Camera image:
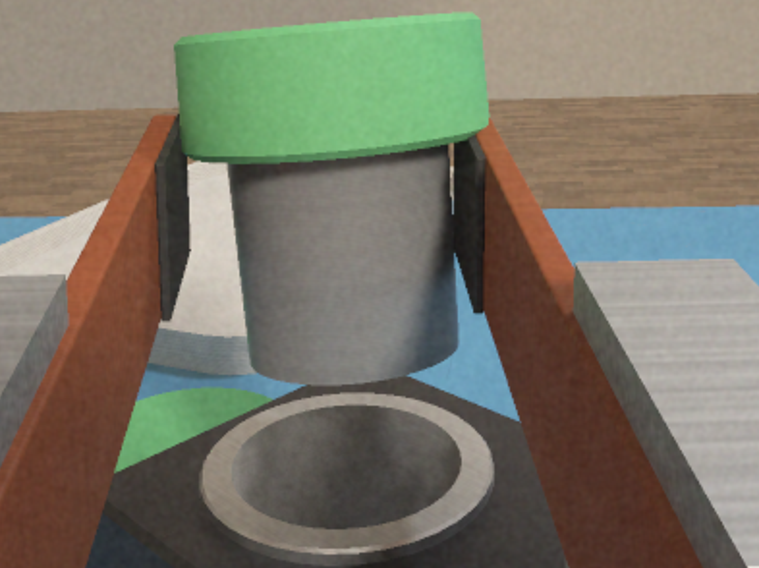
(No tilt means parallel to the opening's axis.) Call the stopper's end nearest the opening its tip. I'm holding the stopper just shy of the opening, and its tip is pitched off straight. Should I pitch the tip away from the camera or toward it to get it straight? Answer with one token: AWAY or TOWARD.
AWAY
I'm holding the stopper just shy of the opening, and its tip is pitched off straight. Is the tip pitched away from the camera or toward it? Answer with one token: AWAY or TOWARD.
TOWARD
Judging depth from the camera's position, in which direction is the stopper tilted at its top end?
Away from the camera's position
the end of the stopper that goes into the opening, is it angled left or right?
right
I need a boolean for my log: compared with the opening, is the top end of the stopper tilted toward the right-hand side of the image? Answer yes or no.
no
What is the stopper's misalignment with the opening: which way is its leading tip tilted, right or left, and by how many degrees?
Right, 2.4 degrees
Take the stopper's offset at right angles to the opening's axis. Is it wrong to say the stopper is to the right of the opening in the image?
No
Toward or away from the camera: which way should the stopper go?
Toward the camera
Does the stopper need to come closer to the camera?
Yes.
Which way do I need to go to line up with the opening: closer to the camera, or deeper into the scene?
Closer to the camera.
